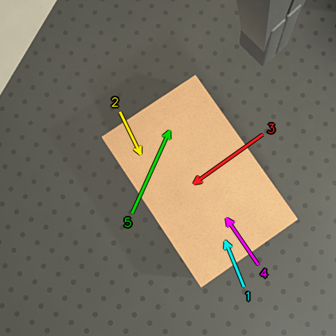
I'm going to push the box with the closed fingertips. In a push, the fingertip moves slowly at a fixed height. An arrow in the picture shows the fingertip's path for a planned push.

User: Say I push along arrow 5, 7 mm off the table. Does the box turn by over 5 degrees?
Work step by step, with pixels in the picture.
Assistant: The push goes from (132, 212) to (169, 131).
In the picture, it goes mostly up.
The center of mass is at (199, 179).
The push's line passes left of the center of mass.
Pushing up, left of the center of mass, turns it clockwise.
Answer: Yes
